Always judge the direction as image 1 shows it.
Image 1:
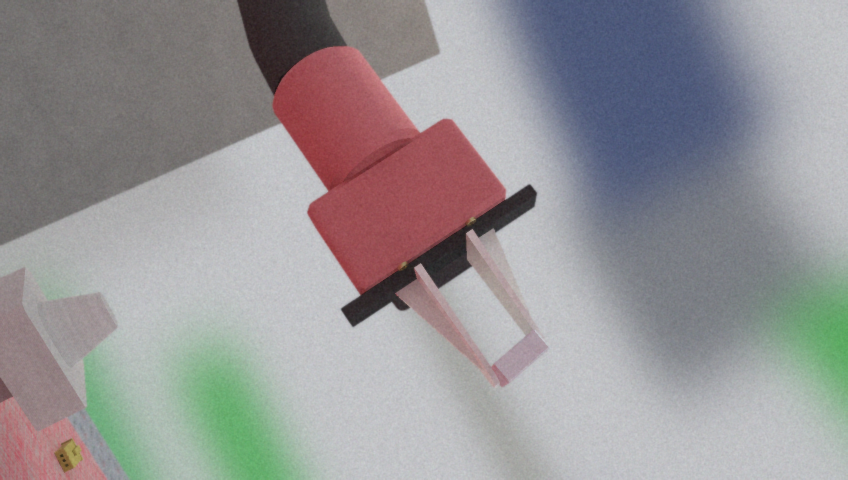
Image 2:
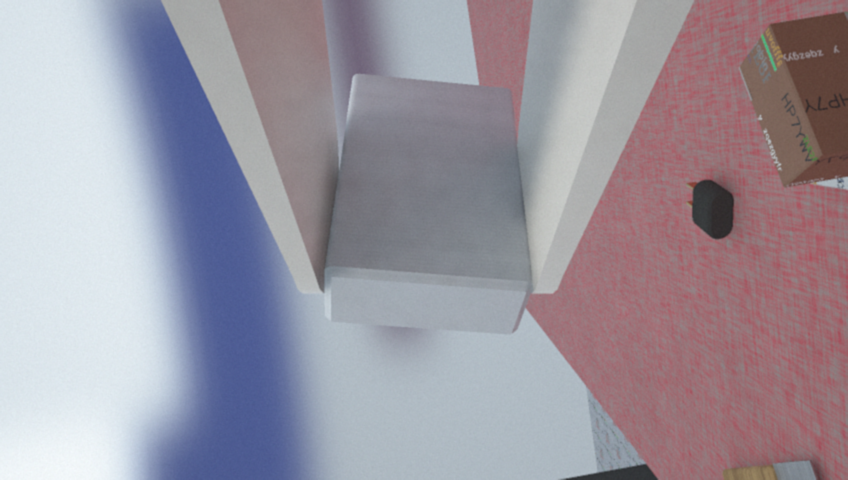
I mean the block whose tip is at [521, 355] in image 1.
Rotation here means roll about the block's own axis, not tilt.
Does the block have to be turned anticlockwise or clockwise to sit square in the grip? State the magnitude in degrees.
6° clockwise
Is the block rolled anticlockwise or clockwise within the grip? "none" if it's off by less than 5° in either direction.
Anticlockwise
